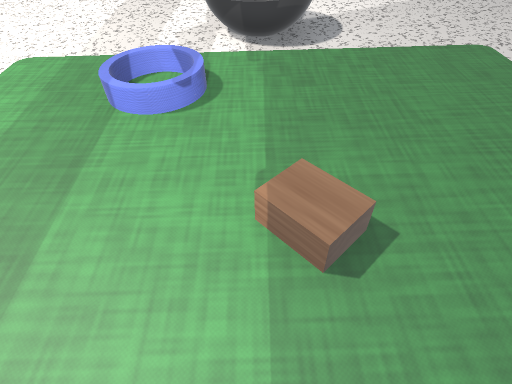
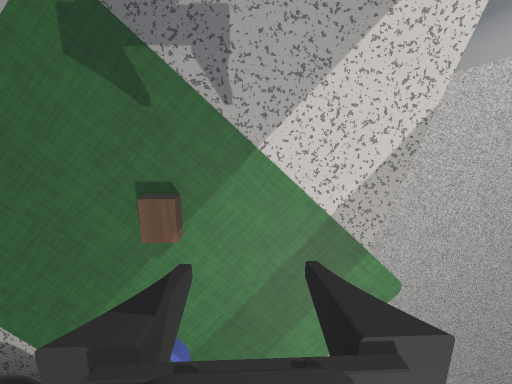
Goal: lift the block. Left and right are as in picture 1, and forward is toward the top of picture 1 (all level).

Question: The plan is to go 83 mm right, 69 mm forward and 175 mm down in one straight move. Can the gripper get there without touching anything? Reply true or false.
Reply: false
